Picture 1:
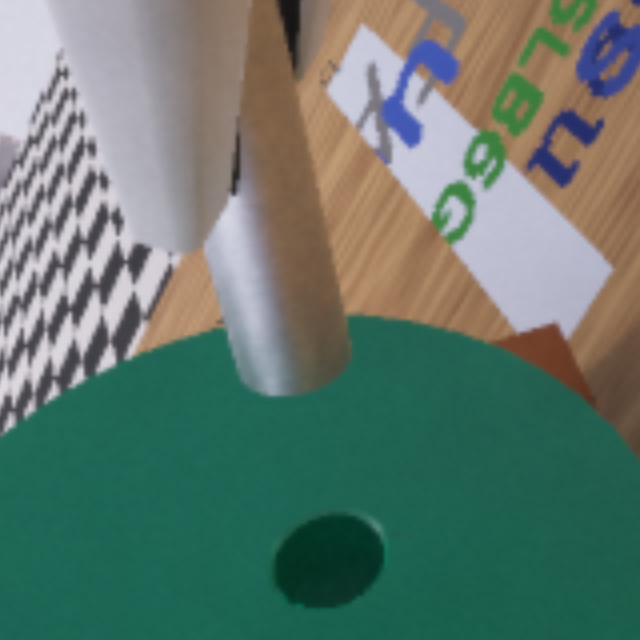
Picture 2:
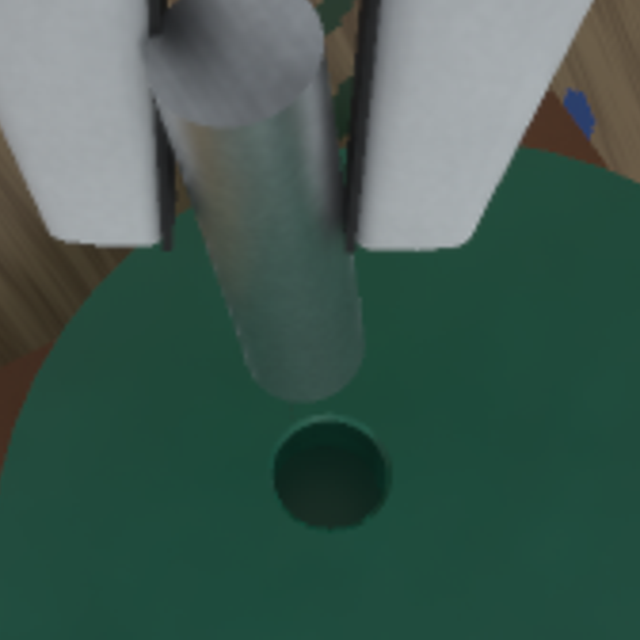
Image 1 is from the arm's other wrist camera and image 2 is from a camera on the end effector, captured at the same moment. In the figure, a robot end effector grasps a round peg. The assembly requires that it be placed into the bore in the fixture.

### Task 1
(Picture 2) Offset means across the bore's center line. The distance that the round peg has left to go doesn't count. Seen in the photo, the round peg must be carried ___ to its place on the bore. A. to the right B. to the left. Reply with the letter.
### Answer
A
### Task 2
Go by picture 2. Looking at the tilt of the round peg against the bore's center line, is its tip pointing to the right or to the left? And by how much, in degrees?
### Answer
right, 9°
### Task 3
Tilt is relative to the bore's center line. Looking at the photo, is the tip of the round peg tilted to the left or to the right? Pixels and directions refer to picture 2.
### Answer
To the right.
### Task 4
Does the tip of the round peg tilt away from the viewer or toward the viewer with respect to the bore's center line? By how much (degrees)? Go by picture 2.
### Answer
0°
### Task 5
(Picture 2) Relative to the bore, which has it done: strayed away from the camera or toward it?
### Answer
away
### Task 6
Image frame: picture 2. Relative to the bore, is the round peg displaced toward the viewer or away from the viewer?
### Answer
Away from the viewer
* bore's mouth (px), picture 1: [327, 557]
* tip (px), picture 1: [294, 358]
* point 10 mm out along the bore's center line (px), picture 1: [302, 498]
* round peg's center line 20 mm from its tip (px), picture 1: [244, 154]
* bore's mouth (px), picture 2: [330, 472]
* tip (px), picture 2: [304, 346]
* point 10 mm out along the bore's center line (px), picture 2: [336, 438]
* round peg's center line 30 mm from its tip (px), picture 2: [254, 135]
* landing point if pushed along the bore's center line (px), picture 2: [293, 450]
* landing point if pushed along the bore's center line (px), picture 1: [360, 530]
